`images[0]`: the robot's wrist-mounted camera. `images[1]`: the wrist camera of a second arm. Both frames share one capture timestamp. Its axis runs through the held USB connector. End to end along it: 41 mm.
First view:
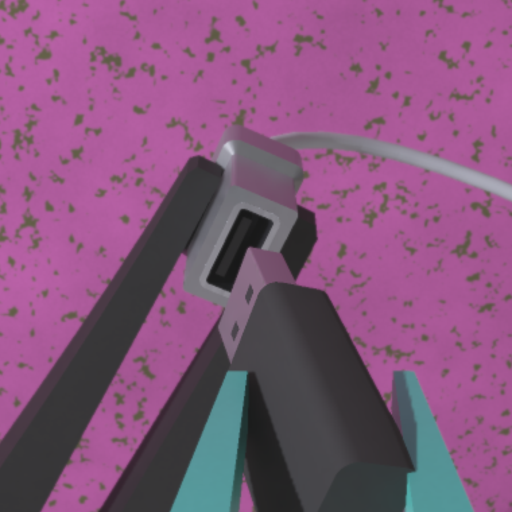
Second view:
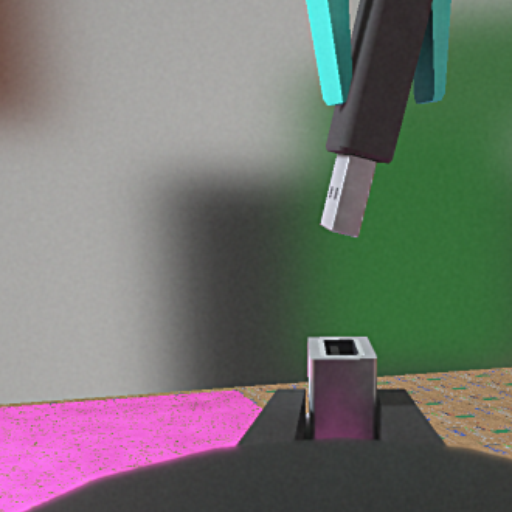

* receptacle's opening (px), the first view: (239, 252)
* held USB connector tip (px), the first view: (249, 290)
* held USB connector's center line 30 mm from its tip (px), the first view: (315, 450)
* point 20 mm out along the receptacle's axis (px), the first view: (237, 319)
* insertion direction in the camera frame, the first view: [0.03, -0.48, 0.88]
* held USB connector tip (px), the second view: (338, 231)
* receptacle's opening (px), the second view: (340, 347)
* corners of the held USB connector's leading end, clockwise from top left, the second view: (320, 224), (345, 231), (358, 238), (330, 231)
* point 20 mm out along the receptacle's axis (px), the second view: (340, 222)
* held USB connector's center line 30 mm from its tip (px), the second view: (385, 39)
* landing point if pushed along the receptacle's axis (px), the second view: (338, 342)
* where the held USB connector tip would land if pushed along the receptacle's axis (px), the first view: (249, 230)

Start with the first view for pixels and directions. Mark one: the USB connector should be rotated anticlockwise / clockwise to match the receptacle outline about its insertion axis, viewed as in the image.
clockwise

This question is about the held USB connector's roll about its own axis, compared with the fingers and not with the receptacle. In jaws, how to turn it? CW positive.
-22°

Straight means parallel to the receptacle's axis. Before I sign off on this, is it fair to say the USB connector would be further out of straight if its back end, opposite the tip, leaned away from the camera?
Yes

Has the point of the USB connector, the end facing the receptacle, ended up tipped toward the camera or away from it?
Toward the camera

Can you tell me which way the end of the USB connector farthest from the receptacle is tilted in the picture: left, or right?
Right

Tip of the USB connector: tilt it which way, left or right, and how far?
13° to the right

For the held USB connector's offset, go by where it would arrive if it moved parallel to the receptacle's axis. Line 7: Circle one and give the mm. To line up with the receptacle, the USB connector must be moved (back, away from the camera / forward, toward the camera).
Back, away from the camera, 3.3 mm

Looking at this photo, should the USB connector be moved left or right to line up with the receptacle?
It should be moved left.

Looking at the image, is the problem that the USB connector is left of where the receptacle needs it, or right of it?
It's right of it.

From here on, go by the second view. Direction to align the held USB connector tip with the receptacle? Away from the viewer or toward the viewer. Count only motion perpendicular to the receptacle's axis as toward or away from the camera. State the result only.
toward

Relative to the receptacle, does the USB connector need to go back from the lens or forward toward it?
Forward toward the lens, 3.5 mm.
